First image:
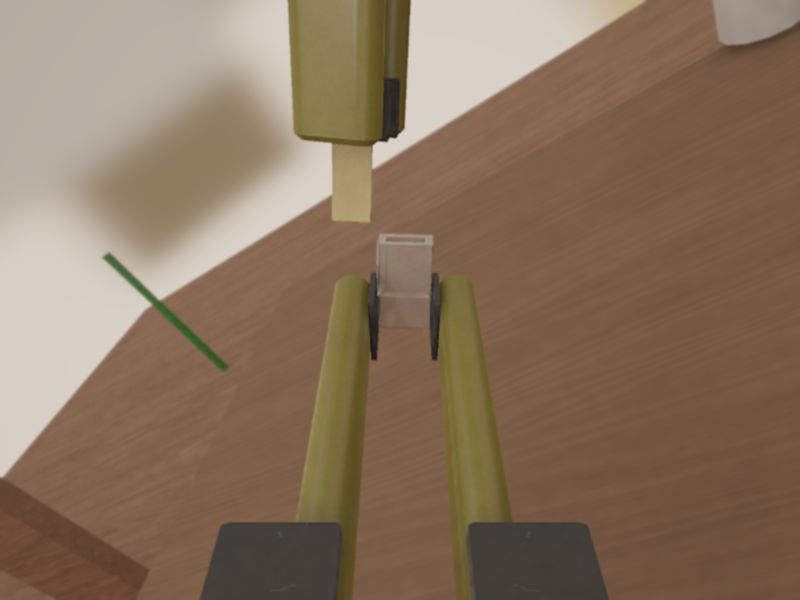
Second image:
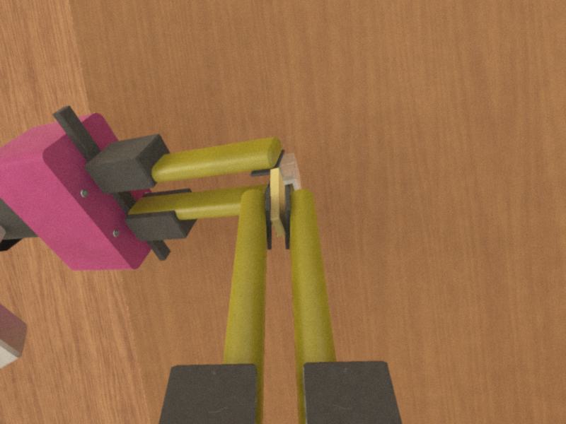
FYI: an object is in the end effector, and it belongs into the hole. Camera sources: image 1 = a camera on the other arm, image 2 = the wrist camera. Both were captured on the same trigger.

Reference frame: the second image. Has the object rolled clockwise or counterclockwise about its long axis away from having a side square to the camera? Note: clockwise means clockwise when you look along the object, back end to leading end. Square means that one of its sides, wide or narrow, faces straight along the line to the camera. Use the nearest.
Counterclockwise
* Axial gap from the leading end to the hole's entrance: 6.1 mm
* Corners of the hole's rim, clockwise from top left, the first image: x=386, y=236, x=425, y=237, x=424, y=242, x=385, y=241
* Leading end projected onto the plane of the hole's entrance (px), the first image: x=352, y=241
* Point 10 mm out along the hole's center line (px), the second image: x=291, y=204
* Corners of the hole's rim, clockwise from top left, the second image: x=283, y=185, x=292, y=183, x=297, y=200, x=288, y=202
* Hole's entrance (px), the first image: x=405, y=239
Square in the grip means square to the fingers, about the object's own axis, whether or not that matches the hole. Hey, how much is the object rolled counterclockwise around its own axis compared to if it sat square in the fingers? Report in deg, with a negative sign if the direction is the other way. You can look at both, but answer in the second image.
16
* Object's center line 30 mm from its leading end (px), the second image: x=278, y=218
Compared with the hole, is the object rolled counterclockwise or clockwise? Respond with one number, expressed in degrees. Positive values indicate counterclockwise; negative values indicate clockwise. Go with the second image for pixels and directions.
2
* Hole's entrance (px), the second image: x=290, y=193
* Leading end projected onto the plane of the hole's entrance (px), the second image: x=277, y=170
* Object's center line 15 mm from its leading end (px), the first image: x=352, y=167
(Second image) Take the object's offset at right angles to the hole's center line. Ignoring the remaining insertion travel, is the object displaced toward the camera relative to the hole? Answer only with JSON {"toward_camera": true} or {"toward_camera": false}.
{"toward_camera": true}
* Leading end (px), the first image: x=351, y=220
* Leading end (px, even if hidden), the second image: x=277, y=176
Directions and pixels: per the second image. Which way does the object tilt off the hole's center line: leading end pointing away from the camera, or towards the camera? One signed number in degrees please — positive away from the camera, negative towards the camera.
-3
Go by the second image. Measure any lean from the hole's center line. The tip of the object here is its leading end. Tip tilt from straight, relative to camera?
3° toward the camera.
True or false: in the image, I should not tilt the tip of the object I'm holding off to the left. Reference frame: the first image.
True
